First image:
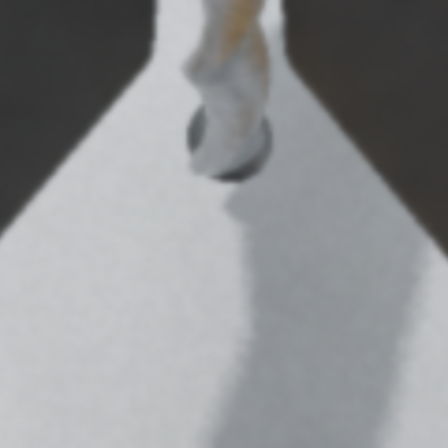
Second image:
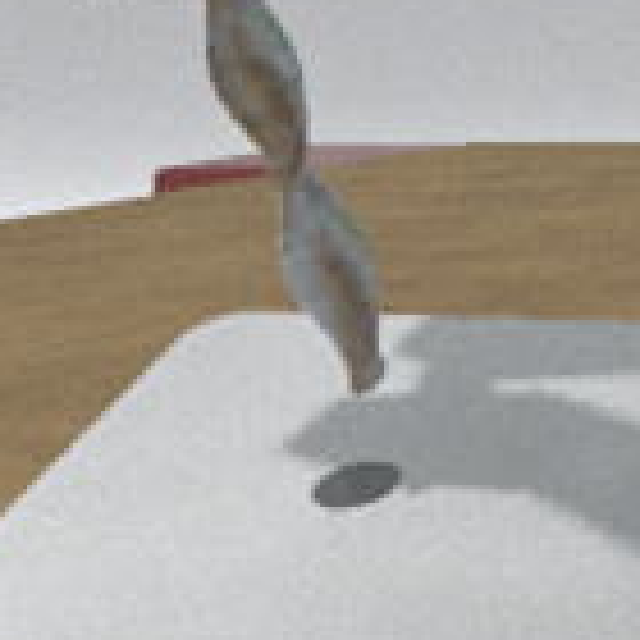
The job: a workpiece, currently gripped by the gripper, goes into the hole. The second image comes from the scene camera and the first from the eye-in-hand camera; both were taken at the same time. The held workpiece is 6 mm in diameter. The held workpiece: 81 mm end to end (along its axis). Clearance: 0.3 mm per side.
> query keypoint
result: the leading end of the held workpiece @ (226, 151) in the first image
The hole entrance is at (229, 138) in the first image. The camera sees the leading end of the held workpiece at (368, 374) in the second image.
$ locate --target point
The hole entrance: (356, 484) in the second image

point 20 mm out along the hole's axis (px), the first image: (230, 48)
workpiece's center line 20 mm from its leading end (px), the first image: (224, 18)
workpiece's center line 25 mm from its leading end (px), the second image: (249, 56)
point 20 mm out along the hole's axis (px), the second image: (292, 239)
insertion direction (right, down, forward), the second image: [0.15, 0.89, 0.43]
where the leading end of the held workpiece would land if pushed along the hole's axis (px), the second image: (398, 491)
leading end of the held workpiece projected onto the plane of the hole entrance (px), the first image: (226, 189)
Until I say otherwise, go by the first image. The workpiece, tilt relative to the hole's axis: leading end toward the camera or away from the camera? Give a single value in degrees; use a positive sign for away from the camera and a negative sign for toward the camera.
-7
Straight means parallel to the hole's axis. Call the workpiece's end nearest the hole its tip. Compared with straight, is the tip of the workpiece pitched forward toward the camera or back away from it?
The tip is pitched forward toward the camera.
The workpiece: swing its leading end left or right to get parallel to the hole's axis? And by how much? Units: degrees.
left, 1 degree
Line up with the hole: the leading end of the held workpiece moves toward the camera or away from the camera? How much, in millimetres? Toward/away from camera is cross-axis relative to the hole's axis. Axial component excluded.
away, 3.8 mm
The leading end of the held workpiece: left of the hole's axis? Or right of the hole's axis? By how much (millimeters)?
left, 0.2 mm
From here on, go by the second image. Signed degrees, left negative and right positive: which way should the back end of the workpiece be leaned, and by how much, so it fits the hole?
+5°
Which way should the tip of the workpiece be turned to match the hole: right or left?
Left
